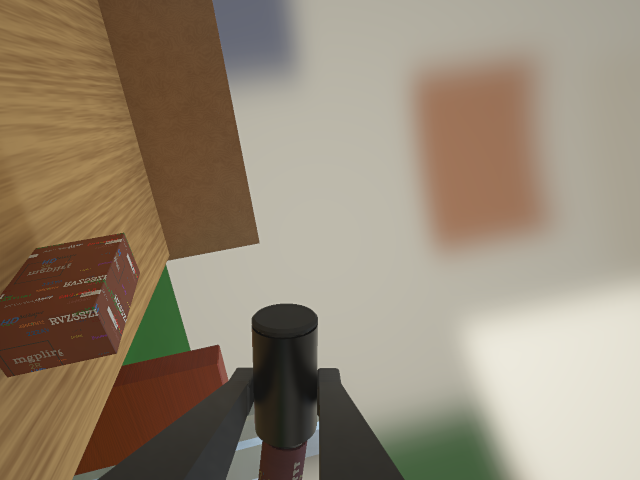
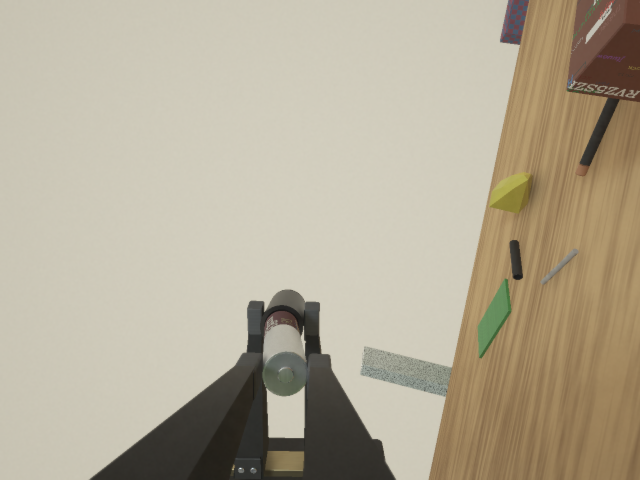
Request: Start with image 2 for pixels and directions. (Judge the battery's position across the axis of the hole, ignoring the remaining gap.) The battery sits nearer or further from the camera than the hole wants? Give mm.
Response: Nearer, 1.3 mm.

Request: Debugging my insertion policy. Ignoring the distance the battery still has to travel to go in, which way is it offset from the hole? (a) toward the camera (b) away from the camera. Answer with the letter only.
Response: a

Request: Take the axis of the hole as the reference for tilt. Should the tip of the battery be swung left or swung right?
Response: It should be swung right.

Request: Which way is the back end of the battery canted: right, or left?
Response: It's canted right.

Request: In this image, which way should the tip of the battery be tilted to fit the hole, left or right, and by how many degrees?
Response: Right, 6 degrees
